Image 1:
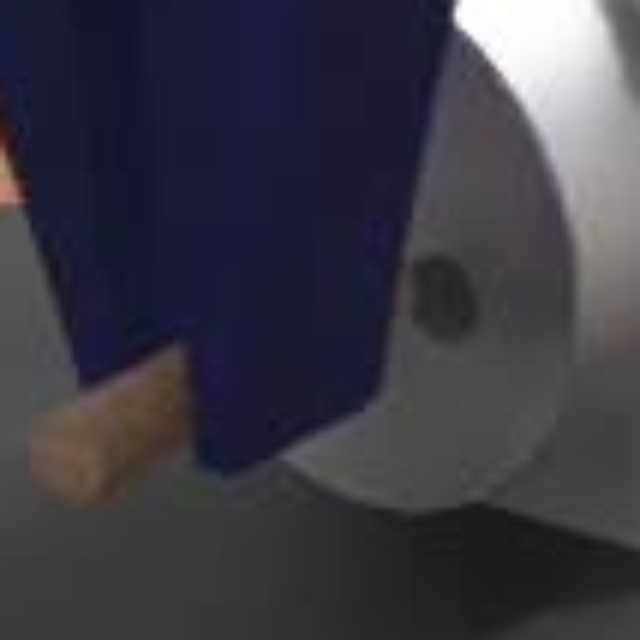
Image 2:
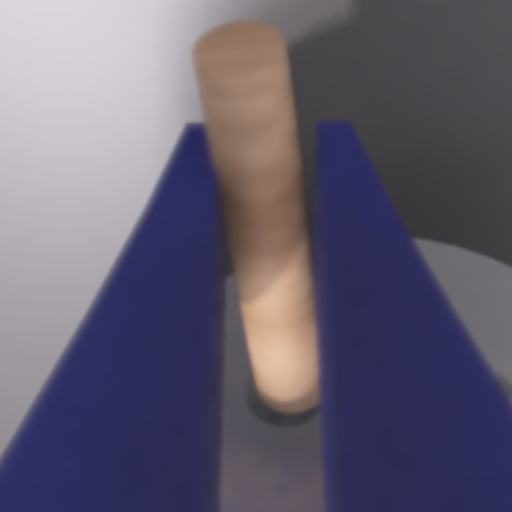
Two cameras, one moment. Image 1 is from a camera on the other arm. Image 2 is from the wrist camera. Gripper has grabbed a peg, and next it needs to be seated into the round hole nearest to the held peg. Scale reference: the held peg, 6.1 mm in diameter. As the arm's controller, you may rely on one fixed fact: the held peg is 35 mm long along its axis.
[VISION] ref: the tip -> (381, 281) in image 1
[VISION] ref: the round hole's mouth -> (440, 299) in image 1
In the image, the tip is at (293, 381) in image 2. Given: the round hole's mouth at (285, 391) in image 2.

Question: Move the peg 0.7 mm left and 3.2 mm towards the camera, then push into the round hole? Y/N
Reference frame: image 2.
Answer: No. That move goes the wrong way. Tilt the peg's tail end 6.1° right, pivoting on its tip. Shift the peg 0.7 mm left and 3.2 mm away from the camera. Then guide it straight in.

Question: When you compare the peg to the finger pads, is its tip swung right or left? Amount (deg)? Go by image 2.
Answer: 6.1° right
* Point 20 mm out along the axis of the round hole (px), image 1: (252, 390)
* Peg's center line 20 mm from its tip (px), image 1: (208, 379)
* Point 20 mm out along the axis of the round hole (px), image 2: (285, 230)
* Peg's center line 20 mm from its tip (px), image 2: (264, 208)
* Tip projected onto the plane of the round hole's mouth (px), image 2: (292, 422)
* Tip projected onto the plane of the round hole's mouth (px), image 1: (431, 257)

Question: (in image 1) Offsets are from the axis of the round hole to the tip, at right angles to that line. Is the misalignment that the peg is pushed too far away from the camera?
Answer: No

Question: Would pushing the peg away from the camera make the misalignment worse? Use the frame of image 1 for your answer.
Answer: No
